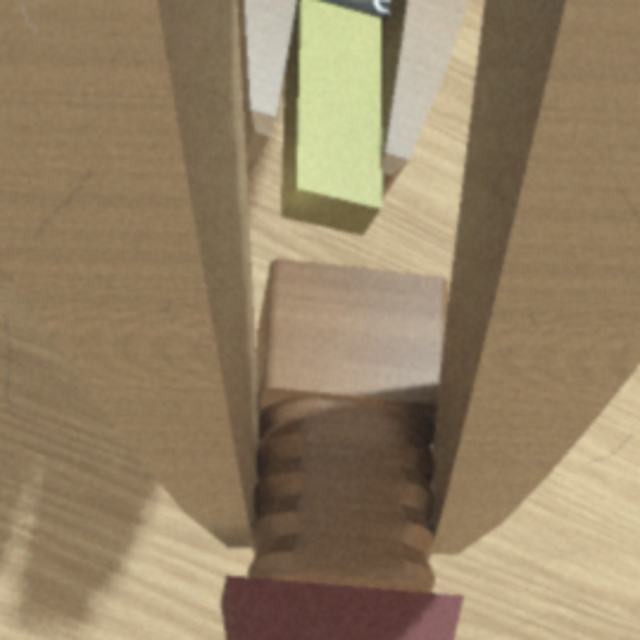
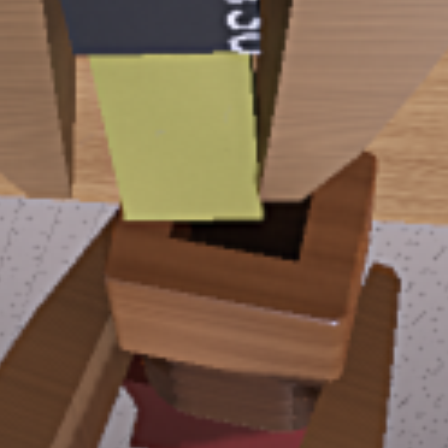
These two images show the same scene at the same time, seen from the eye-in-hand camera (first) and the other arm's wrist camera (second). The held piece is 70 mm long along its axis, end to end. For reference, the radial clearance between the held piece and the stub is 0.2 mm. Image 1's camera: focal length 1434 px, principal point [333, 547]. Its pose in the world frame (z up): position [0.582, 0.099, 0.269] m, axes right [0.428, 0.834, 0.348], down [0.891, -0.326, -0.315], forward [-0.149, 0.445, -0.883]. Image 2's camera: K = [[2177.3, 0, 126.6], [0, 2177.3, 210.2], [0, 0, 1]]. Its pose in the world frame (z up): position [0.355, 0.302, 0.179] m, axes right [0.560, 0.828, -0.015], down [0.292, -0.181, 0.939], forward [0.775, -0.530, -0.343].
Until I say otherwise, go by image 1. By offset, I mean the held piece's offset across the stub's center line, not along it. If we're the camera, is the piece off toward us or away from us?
away from us
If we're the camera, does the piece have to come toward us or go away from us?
toward us
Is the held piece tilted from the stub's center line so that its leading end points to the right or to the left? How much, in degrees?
right, 1°
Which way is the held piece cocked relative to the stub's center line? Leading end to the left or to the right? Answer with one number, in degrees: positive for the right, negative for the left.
1
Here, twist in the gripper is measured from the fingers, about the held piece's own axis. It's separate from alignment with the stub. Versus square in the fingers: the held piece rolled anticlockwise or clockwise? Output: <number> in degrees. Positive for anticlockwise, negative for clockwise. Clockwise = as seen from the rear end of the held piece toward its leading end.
-8
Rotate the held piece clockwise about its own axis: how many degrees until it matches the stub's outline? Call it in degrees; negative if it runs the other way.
12
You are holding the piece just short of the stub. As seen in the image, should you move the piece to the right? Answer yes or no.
No
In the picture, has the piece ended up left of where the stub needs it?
No
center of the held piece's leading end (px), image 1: [350, 304]
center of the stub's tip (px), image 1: [330, 212]
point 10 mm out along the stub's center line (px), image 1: [329, 273]
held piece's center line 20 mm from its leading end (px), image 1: [345, 433]
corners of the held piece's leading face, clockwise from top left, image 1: [271, 255], [450, 276], [421, 348], [256, 330]
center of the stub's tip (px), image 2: [193, 184]
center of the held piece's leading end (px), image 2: [241, 215]
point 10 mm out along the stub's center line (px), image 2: [200, 227]
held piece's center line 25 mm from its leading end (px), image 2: [245, 307]
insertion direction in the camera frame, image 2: [-0.09, -0.39, -0.91]
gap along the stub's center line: 12.6 mm
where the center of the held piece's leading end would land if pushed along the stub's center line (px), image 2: [235, 161]
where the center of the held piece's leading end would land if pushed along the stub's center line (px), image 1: [350, 228]
